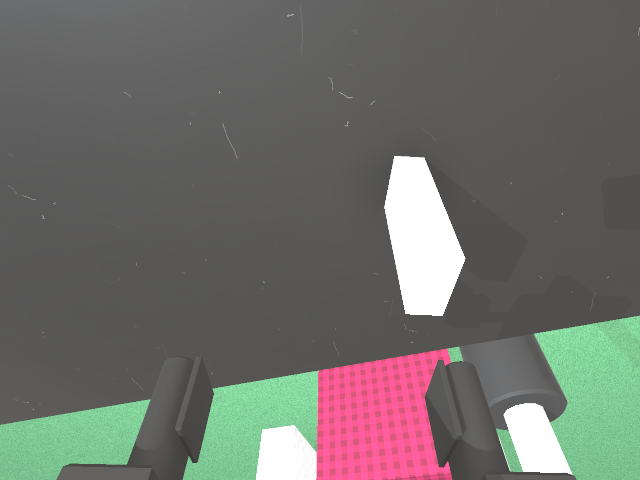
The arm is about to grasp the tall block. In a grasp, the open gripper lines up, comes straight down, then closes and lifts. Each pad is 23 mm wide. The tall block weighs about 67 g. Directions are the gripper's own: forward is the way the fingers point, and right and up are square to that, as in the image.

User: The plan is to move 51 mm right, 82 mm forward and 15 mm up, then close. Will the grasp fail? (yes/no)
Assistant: yes

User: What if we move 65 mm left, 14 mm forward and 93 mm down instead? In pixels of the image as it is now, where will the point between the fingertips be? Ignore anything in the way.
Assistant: (192, 449)

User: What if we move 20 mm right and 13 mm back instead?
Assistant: (383, 416)

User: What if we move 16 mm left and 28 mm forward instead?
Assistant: (278, 309)

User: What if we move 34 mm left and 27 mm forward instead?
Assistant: (231, 310)

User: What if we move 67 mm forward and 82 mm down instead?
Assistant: (319, 349)

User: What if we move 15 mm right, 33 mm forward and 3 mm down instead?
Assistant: (358, 306)

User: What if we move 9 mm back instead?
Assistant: (319, 402)

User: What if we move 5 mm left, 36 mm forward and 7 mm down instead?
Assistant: (307, 306)
